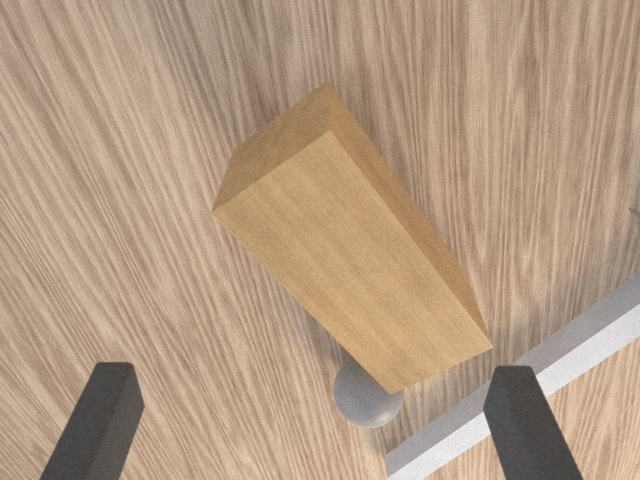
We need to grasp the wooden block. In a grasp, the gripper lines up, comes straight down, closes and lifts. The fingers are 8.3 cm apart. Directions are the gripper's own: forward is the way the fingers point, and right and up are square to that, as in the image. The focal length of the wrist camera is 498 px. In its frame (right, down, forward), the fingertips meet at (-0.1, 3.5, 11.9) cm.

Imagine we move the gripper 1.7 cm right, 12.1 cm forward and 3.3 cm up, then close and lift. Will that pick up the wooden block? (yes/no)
no

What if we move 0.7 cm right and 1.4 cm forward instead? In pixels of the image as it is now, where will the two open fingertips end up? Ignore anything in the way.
(183, 343) and (500, 346)

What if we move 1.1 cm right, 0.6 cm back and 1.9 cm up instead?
(168, 347) and (570, 350)

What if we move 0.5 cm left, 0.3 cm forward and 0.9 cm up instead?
(113, 350) and (470, 353)

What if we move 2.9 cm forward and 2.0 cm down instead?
(179, 355) and (449, 357)
